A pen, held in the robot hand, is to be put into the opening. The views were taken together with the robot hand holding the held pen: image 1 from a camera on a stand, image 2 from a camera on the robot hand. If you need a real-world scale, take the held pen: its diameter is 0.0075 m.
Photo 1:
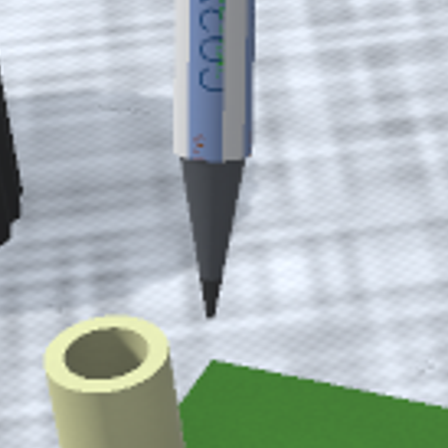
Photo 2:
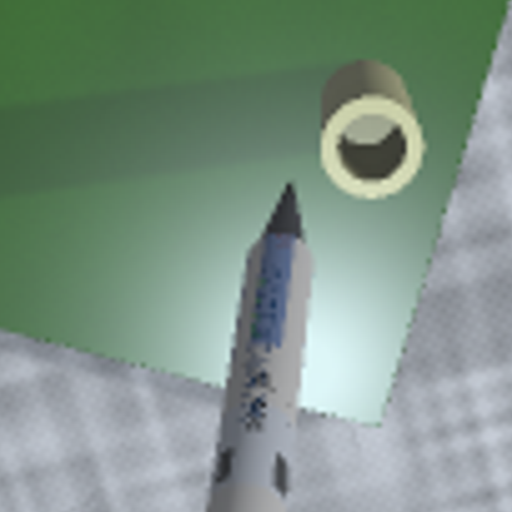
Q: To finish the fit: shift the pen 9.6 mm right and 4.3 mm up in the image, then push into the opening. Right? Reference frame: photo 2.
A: Not yet. Swing the pen's tail end 3° right and 21° up in the image, pivoting on its leading end. Then make that move, and push it straight in.
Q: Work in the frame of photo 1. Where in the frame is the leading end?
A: [210, 318]
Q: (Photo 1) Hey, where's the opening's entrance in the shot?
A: [106, 353]
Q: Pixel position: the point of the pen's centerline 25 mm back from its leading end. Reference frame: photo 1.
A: [214, 66]
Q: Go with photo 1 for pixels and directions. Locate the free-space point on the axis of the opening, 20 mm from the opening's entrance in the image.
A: [76, 183]
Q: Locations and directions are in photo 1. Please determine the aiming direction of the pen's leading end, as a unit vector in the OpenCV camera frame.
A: [-0.06, 0.95, 0.30]
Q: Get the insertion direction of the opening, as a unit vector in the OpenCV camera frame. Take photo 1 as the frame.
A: [0.02, 0.79, 0.61]
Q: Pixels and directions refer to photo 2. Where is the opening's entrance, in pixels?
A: [371, 147]
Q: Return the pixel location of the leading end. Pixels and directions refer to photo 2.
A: [290, 184]
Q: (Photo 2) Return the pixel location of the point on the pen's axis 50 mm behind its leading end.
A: [254, 450]
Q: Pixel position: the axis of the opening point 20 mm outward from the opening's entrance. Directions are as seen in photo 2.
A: [377, 177]
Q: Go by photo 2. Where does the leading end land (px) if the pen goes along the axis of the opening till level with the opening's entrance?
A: [290, 182]
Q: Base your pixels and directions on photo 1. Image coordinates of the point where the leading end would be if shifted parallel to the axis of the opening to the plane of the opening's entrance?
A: [212, 329]
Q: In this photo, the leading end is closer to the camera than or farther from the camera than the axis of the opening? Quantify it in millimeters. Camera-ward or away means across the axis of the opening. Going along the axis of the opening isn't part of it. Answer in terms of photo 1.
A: Farther, 1.2 mm
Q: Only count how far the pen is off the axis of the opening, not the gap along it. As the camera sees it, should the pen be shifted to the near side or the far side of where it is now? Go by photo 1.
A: the near side
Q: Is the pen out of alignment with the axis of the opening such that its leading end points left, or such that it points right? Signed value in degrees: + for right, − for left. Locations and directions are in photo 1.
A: -9
